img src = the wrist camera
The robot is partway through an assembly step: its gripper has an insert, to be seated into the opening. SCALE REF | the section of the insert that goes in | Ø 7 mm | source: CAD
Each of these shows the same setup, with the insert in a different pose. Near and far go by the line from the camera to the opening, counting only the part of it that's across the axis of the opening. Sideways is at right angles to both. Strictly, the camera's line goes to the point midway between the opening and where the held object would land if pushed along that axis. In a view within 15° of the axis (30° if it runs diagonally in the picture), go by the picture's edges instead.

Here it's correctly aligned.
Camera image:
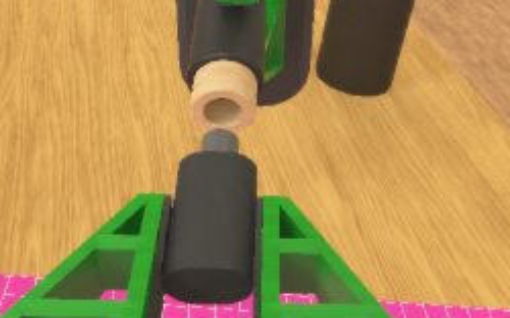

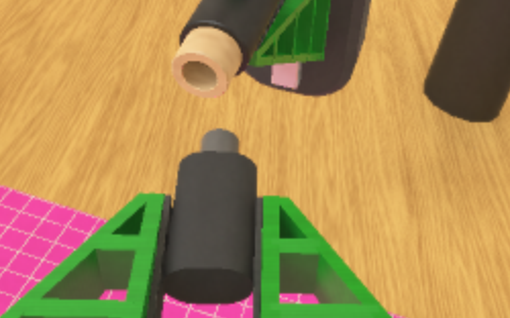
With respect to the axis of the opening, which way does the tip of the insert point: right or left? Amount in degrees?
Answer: left, 15°
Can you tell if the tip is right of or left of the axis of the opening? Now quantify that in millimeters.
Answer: right, 9.4 mm
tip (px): (220, 141)
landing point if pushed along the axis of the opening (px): (246, 87)
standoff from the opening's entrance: 15.4 mm
